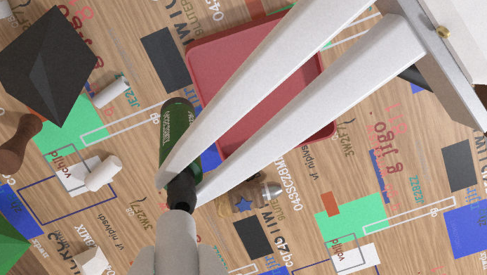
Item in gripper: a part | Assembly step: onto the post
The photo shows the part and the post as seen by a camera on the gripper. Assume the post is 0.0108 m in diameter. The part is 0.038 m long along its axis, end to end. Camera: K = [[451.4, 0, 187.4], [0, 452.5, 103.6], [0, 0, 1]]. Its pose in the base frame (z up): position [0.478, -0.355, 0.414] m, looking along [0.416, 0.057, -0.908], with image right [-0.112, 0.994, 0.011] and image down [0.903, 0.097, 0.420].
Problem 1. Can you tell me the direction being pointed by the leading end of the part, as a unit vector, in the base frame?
[0.03, -0.03, -1.00]
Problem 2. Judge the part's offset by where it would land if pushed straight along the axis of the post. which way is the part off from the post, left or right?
left
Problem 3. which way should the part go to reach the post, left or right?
right
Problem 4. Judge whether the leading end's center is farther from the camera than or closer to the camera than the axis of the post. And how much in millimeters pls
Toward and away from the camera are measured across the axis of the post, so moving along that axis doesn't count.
farther, 3.5 mm
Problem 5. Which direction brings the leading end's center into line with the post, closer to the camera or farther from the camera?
closer
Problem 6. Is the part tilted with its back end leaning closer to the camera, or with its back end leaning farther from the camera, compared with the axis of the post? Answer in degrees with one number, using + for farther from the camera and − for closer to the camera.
0
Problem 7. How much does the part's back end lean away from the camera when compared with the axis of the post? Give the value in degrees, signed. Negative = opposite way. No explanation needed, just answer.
0
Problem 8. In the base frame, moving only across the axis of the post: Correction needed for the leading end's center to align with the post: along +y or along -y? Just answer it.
+y
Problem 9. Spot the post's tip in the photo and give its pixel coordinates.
(182, 208)
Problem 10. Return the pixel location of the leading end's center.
(175, 225)
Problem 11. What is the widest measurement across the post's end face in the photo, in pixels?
24 px
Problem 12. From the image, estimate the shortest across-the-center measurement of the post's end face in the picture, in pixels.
20 px
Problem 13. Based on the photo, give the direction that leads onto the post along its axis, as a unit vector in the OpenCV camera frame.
[-0.04, -0.39, 0.92]
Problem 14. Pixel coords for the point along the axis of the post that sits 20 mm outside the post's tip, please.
(184, 247)
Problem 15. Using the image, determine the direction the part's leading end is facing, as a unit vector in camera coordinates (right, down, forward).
[-0.04, -0.39, 0.92]
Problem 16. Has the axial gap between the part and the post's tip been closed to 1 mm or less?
no
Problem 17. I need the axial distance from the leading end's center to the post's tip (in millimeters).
4.6 mm
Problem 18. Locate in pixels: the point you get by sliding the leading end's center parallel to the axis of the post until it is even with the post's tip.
(175, 216)
